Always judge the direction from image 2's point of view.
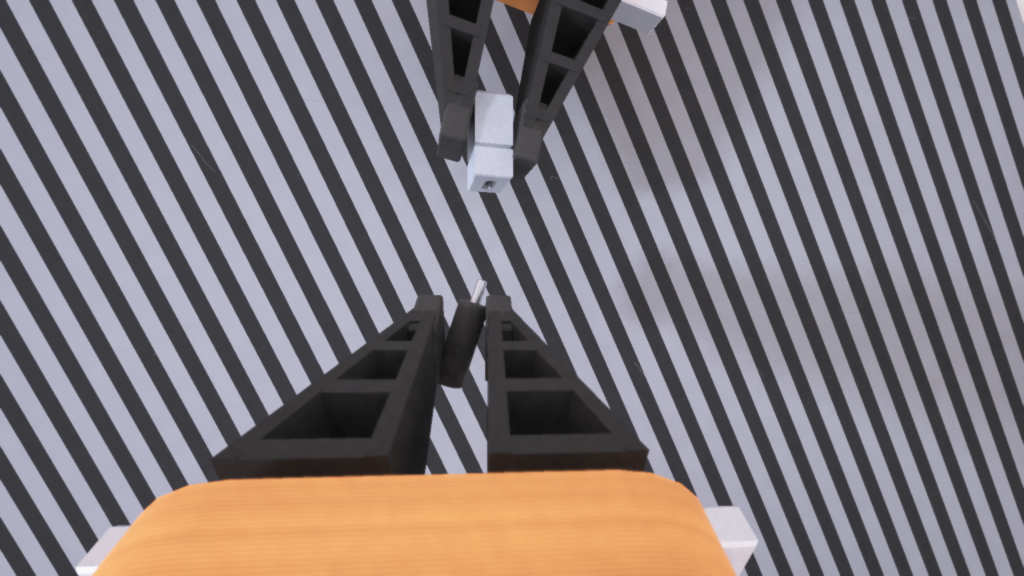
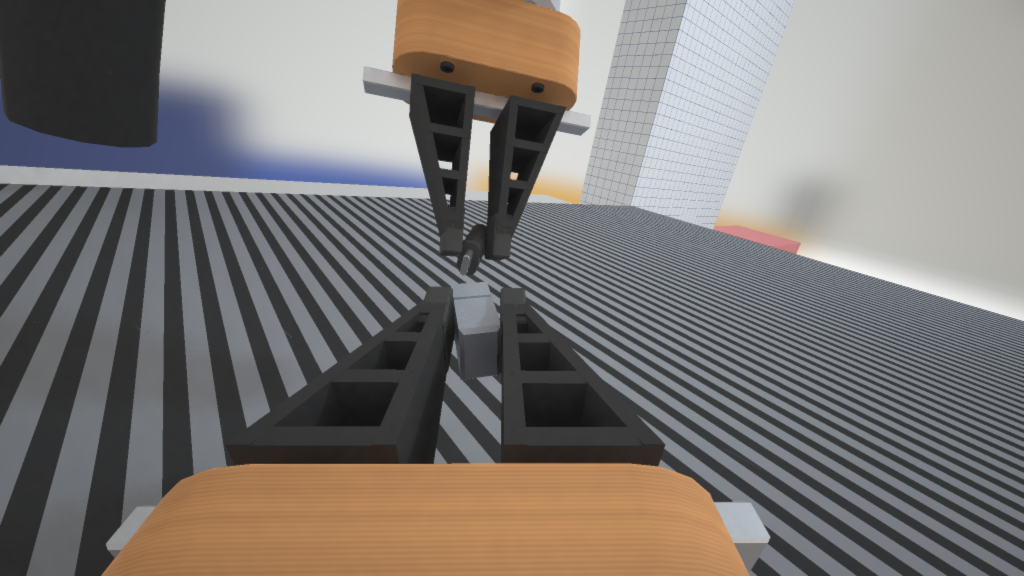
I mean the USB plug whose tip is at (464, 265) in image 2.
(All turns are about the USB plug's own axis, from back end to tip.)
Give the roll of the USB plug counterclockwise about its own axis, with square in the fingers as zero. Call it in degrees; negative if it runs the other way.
-4
